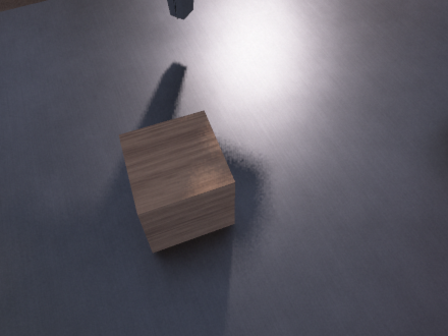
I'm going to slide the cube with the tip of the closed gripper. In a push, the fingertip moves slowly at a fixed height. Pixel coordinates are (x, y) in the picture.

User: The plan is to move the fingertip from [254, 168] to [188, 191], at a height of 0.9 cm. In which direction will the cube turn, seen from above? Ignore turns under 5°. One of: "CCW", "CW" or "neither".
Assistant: neither
